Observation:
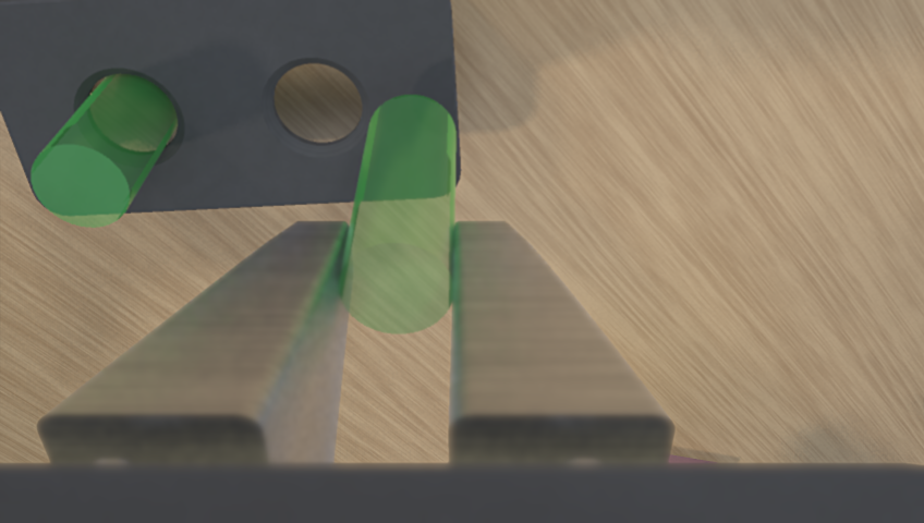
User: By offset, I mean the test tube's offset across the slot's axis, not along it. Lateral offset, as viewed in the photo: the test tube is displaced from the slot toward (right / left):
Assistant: Right
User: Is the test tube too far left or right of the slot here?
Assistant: right
